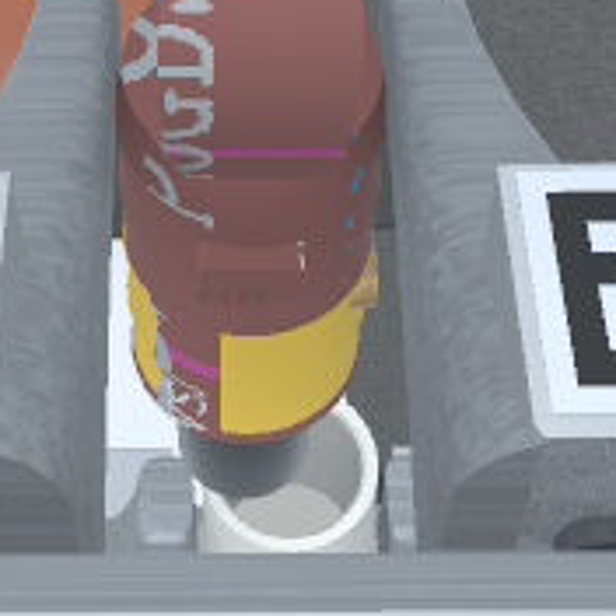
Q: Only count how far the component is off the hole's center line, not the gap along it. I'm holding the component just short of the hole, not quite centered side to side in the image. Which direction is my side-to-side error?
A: Leftward.

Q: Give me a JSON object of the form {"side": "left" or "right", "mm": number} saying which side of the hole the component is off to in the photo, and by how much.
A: {"side": "left", "mm": 5}

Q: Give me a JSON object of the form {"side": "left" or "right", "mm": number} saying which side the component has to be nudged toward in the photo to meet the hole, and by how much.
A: {"side": "right", "mm": 5}

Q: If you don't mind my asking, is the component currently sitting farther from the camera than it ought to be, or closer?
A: farther

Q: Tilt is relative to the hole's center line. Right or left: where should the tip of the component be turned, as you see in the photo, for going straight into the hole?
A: right
